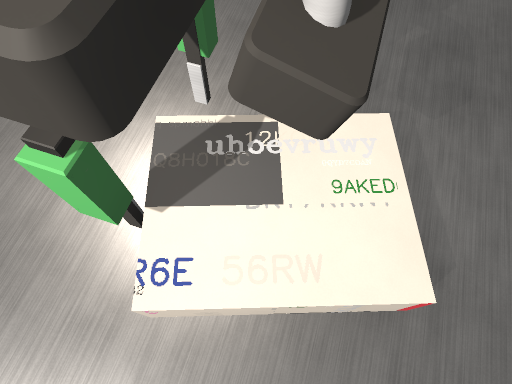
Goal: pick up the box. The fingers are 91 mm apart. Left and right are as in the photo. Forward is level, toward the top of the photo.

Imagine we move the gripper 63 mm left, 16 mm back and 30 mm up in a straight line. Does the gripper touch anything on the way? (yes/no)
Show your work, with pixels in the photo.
Path of the gripper's tip: [174, 155] to [44, 150]
Height above the table: 8 mm to 38 mm
Nothing is in the way.
Answer: no
